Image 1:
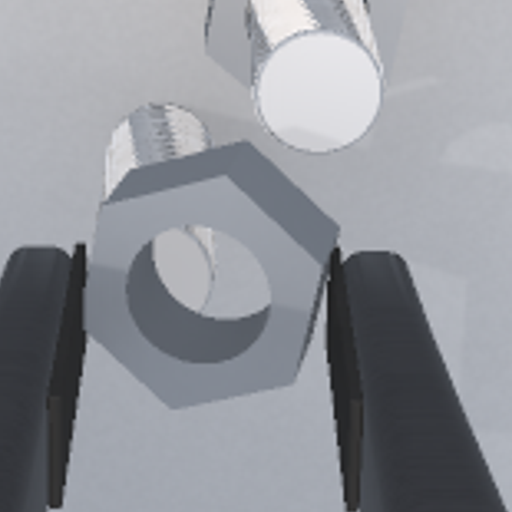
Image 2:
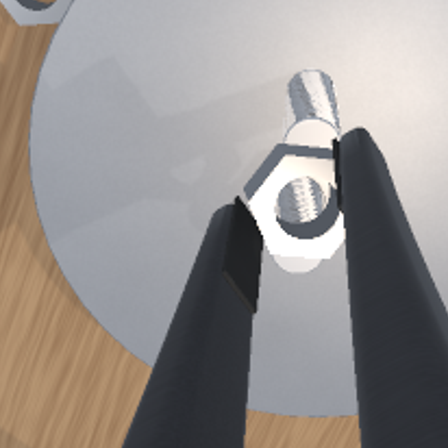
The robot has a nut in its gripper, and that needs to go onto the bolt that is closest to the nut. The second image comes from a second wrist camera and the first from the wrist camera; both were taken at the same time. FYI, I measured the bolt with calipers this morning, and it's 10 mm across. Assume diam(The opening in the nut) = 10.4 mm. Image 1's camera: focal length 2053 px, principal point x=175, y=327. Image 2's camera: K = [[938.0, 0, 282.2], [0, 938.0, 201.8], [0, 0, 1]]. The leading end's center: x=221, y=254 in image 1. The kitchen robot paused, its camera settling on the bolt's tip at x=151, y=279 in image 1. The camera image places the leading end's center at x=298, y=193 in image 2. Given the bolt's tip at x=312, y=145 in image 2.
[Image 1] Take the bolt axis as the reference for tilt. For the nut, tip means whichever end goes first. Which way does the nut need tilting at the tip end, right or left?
Left
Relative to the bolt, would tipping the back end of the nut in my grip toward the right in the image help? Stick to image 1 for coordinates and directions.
Yes
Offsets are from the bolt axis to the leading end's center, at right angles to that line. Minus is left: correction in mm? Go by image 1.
-5.2 mm
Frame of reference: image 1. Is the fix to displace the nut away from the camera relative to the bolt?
Yes
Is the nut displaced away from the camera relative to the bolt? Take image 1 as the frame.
No
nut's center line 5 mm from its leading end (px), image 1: x=207, y=278
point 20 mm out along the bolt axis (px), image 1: x=142, y=386
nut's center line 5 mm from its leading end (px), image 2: x=303, y=201
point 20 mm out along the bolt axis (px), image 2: x=313, y=190
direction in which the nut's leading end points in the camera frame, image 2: [-0.15, -0.28, 0.95]
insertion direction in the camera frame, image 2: [0.02, -0.39, 0.92]
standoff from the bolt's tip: 0.0053 m
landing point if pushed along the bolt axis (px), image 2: x=298, y=181
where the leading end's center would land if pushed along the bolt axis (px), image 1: x=221, y=229
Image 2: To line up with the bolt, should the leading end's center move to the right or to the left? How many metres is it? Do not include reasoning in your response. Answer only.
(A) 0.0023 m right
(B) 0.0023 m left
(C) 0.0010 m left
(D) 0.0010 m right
A
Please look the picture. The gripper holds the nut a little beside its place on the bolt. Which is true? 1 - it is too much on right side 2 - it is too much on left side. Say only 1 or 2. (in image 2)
2
